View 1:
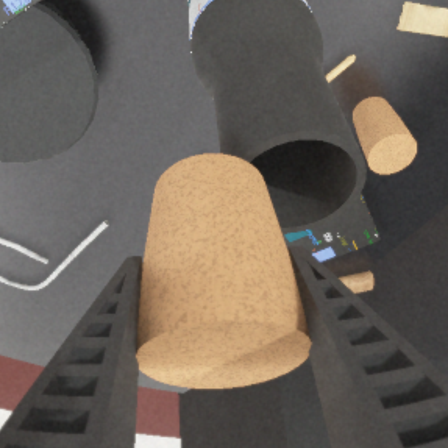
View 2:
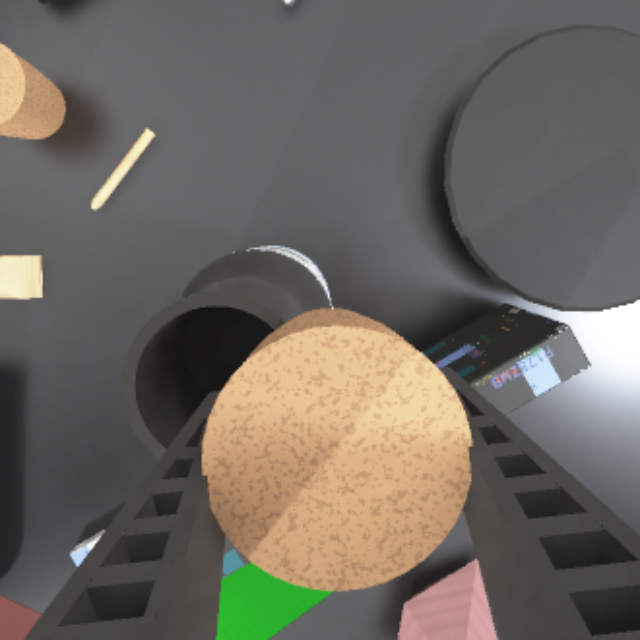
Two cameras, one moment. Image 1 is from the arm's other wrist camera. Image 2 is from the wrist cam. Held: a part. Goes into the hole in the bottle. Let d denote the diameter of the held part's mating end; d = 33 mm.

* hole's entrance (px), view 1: [297, 187]
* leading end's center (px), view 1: [210, 195]
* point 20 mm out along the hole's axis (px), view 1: [313, 247]
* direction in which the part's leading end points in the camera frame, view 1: [-0.07, -0.69, 0.72]
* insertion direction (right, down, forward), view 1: [-0.07, -0.69, 0.72]
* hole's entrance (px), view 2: [217, 386]
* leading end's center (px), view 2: [330, 378]
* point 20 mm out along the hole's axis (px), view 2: [197, 415]
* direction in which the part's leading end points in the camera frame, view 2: [-0.03, -0.06, 1.00]
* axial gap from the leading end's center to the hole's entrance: 1.2 mm
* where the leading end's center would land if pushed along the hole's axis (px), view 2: [330, 377]
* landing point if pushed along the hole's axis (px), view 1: [210, 192]

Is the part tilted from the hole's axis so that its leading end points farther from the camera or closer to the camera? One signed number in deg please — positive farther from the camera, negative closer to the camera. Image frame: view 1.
0

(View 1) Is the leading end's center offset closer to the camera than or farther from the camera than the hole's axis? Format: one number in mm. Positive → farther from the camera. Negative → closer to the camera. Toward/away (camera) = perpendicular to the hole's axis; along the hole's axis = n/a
-4.3

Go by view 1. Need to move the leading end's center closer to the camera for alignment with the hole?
no

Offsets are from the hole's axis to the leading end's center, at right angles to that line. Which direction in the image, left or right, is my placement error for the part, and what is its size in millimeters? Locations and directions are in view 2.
Right, 23.1 mm

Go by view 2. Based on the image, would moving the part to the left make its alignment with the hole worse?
No

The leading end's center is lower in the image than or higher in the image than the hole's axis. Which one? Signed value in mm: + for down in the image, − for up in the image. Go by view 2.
-1.9

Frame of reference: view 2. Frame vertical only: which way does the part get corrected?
Toward the bottom
